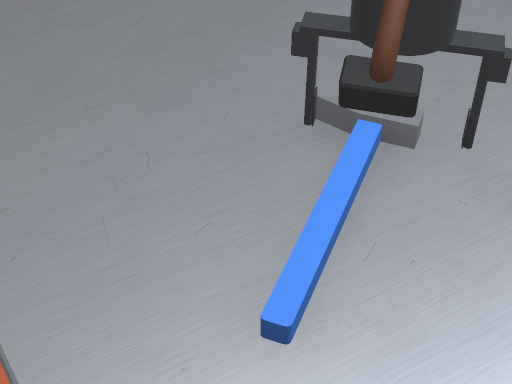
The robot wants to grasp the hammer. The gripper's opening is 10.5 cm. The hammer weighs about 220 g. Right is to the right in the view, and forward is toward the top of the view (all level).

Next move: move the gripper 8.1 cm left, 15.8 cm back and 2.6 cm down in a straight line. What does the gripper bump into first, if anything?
The table
